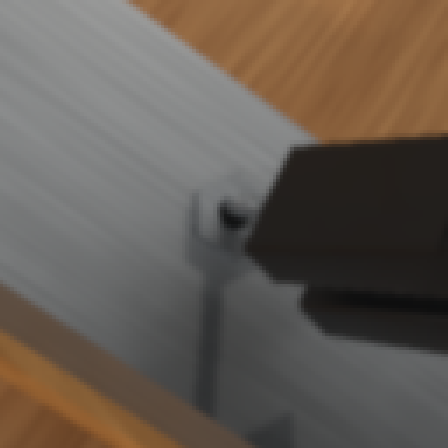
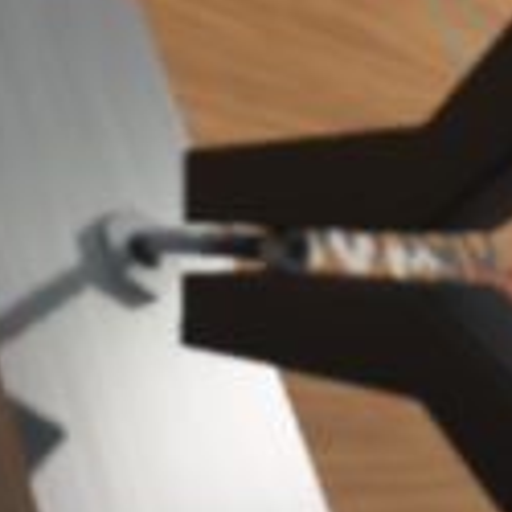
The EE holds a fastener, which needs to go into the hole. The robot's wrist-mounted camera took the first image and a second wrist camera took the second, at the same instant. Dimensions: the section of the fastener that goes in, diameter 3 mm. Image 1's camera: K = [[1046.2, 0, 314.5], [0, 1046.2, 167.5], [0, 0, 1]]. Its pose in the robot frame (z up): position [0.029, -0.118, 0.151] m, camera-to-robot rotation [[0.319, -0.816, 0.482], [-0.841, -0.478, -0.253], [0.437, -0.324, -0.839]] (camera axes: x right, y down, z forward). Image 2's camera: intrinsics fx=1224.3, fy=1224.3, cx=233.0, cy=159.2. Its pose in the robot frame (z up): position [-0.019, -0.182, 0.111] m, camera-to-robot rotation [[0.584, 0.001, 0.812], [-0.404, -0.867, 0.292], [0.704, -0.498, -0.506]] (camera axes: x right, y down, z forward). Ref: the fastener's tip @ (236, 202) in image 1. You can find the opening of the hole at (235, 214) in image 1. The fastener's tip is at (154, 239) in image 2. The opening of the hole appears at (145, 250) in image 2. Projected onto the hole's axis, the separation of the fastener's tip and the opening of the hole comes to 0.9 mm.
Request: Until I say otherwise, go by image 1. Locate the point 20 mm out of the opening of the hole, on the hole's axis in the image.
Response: (300, 164)
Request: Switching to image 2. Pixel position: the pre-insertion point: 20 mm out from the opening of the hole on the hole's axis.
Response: (273, 161)
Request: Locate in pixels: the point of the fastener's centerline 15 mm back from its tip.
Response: (236, 245)
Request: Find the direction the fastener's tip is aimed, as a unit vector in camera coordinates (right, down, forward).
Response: [-0.62, 0.01, 0.79]
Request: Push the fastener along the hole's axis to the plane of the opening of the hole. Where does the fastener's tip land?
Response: (149, 243)
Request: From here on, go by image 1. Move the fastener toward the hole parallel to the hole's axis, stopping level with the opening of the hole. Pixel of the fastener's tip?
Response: (233, 204)
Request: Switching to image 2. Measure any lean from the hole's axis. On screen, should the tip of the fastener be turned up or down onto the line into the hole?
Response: down
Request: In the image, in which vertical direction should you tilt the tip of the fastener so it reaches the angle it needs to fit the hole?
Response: Down
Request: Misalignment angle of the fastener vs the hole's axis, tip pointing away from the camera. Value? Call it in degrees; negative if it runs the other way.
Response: 26
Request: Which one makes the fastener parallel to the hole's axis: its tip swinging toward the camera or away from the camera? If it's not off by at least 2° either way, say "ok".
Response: Toward
